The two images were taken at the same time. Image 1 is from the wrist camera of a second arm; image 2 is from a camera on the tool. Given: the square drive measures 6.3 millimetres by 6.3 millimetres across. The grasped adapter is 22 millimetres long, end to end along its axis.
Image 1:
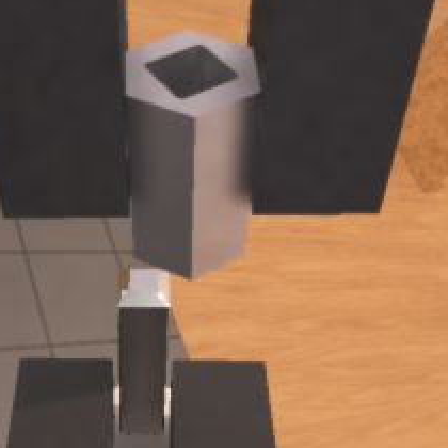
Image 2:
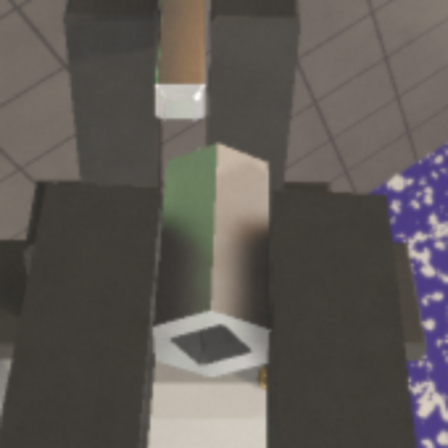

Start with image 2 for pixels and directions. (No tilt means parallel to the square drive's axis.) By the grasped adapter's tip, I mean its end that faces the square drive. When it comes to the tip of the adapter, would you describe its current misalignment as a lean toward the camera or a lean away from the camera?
Toward
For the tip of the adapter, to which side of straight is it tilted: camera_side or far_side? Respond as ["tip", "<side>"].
["tip", "camera_side"]
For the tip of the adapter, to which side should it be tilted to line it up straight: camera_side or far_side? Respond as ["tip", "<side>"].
["tip", "far_side"]
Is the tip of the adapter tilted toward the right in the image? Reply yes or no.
yes
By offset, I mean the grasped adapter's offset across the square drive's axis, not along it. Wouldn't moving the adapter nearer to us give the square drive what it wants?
Yes
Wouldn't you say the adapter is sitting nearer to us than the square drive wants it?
No
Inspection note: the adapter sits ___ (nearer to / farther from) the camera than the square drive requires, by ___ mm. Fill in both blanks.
Farther from, 2.0 mm
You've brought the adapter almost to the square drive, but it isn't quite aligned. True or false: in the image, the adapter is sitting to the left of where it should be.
False
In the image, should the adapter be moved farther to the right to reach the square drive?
No
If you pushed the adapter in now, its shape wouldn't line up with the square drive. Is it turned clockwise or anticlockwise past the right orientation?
It's turned anticlockwise past it.
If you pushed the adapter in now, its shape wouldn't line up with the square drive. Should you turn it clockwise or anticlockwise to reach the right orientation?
Turn it clockwise.
